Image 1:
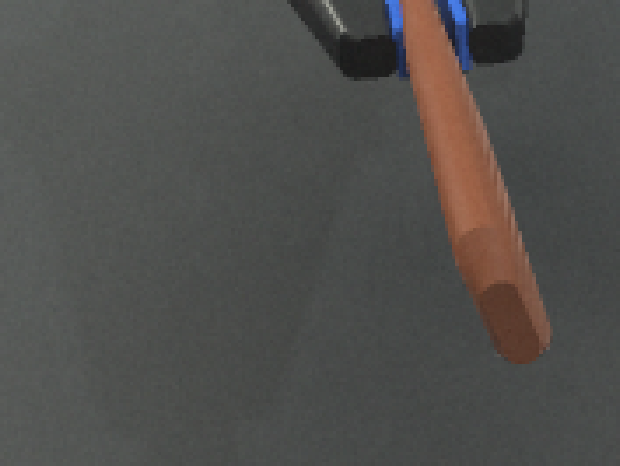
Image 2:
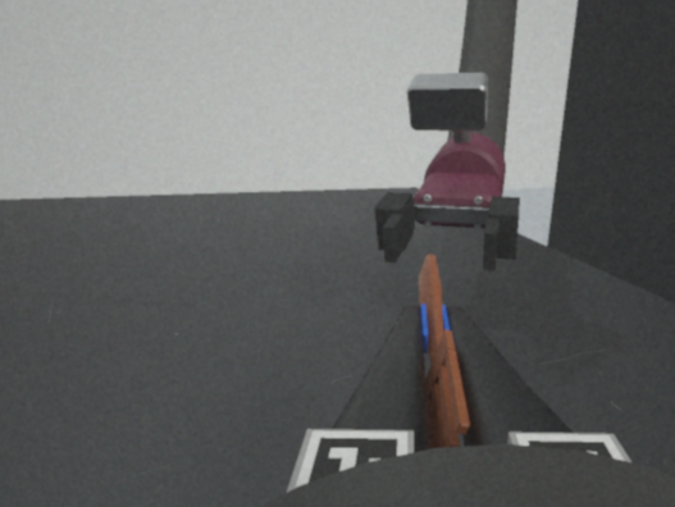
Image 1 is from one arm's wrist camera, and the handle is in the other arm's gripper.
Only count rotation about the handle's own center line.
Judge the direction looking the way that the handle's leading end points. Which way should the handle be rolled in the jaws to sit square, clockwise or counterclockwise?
Counterclockwise

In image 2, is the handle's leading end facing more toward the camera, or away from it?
Away
